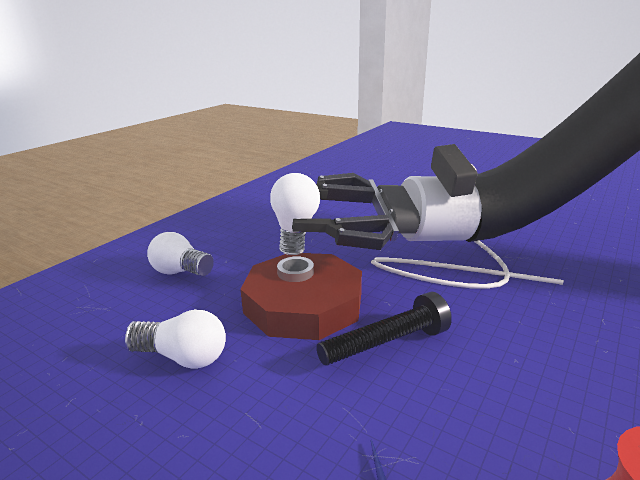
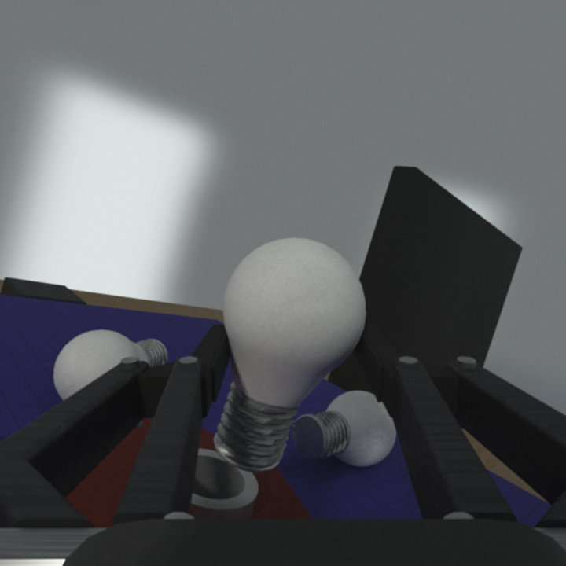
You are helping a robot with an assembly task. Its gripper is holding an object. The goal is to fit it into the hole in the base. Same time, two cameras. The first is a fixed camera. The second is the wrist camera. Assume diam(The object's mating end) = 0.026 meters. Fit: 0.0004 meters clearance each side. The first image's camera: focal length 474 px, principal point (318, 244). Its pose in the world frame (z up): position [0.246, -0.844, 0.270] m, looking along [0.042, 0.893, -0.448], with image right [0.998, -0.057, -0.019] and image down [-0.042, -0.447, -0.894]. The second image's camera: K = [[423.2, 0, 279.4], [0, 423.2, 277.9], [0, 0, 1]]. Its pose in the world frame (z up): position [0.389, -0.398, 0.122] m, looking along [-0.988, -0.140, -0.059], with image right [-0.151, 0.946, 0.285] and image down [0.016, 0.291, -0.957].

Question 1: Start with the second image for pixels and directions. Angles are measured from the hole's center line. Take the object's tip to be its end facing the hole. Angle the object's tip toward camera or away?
toward
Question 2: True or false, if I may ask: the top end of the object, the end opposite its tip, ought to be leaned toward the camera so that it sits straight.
False
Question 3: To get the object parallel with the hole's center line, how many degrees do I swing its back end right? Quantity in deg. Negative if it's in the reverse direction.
-1.3
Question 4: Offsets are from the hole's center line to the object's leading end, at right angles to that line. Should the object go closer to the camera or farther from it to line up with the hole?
Closer
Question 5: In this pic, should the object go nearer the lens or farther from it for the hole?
Nearer
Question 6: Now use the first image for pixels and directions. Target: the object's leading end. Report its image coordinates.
(291, 250)
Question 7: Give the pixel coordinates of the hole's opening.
(295, 265)
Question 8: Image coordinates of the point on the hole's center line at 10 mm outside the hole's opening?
(295, 256)
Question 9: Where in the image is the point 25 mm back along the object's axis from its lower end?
(293, 227)
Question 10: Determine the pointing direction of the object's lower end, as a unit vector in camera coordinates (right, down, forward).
[-0.08, 0.91, 0.41]
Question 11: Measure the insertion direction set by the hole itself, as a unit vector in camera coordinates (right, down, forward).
[0.02, 0.89, 0.45]
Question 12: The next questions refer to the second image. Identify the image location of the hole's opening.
(209, 475)
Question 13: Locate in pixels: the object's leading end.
(246, 450)
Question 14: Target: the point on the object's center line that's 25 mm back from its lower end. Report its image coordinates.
(267, 389)
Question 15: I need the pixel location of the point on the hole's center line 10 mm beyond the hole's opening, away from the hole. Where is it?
(217, 449)
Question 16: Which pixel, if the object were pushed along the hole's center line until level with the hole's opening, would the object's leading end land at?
(237, 481)
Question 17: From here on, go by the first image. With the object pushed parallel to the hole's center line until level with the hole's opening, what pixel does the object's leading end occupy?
(292, 260)
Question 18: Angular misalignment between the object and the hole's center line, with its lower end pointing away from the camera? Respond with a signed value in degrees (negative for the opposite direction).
-2.1
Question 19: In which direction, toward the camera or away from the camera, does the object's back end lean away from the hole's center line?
Away
